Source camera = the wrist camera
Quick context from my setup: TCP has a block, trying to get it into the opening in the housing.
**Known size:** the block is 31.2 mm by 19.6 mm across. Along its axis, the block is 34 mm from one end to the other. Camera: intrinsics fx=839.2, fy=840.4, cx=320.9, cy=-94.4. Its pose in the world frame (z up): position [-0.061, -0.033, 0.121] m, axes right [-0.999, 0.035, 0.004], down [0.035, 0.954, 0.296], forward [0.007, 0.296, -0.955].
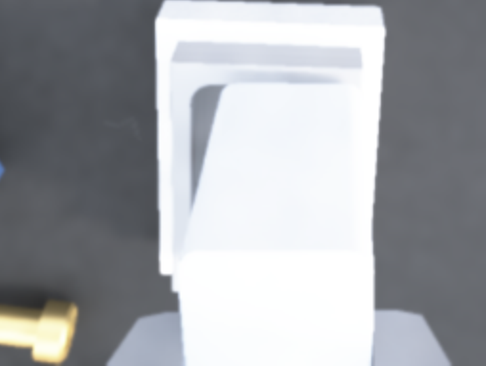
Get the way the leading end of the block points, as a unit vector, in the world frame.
[-0.02, 0.00, -1.00]

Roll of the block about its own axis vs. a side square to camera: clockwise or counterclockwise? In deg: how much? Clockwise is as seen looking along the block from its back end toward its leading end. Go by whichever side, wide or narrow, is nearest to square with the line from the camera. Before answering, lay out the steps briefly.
Across its leading end, its midline runs from (224, 179) to (360, 179)
Square to the camera, that would run from (224, 174) to (360, 184)
So it's rolled about 5° counterclockwise
Answer: 5° counterclockwise

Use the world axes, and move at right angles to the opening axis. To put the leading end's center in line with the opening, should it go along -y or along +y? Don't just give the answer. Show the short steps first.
Move right ≈ -4.1 mm, along [-0.99, 0.11, 0.00]
Move farther from the camera ≈ 2.5 mm, along [0.11, 0.99, 0.00]
y: -4.1 × 0.11 + 2.5 × 0.99 = 2.0 mm
Answer: +y

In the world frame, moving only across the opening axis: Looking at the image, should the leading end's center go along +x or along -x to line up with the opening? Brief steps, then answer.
Move right ≈ -4.1 mm, along [-0.99, 0.11, 0.00]
Move farther from the camera ≈ 2.5 mm, along [0.11, 0.99, 0.00]
x: -4.1 × -0.99 + 2.5 × 0.11 = 4.3 mm
Answer: +x

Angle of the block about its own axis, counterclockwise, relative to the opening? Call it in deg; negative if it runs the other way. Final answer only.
3

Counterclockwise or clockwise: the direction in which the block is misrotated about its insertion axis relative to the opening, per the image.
counterclockwise

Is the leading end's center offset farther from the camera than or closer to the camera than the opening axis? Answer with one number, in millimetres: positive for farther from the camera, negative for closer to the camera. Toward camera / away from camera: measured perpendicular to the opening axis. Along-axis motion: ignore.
-2.5

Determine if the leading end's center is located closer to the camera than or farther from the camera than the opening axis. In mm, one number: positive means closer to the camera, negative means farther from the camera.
2.5

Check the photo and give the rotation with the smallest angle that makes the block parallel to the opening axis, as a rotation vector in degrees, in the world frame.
[0, -1, 0]
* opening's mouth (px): (264, 186)
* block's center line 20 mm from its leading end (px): (285, 279)
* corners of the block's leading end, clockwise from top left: (220, 82), (361, 83), (359, 269), (228, 268)
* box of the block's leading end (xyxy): [220, 82, 361, 269]
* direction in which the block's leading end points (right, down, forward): [0.01, -0.30, 0.96]
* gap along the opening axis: 1.3 mm
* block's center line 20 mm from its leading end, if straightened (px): (287, 279)
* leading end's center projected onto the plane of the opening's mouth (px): (292, 173)
